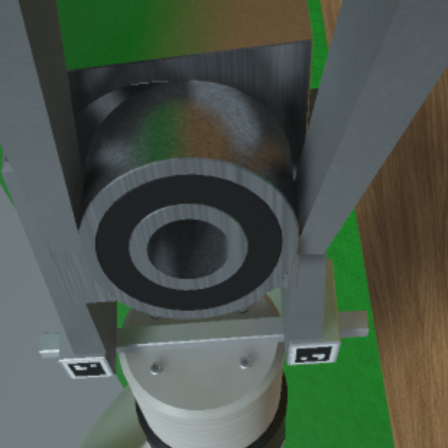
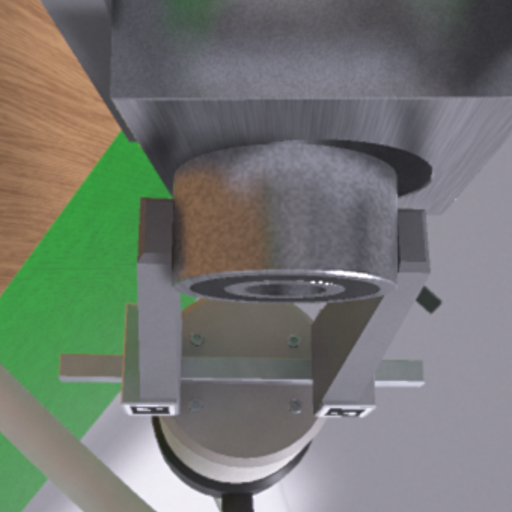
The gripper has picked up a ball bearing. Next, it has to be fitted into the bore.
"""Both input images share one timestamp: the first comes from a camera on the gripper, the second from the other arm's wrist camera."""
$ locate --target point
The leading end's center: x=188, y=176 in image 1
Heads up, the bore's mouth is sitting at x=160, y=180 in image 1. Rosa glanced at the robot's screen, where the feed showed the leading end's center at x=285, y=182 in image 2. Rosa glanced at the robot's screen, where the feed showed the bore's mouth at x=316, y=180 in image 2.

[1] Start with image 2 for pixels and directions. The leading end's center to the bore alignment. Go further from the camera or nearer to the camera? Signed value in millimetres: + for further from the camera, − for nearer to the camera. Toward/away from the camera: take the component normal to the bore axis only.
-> -0.4
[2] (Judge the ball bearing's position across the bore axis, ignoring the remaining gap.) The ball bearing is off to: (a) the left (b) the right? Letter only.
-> a
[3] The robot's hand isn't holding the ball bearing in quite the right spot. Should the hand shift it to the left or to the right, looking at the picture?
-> It should shift it to the right.
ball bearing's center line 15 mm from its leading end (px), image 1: x=188, y=225
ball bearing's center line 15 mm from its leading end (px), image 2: x=284, y=255
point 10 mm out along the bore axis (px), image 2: x=316, y=229
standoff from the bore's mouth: 0.2 mm
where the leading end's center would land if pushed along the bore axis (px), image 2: x=285, y=181
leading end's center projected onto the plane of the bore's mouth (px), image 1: x=188, y=175
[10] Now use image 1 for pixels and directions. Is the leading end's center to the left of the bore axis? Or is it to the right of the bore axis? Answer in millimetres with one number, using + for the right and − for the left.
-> 6.2
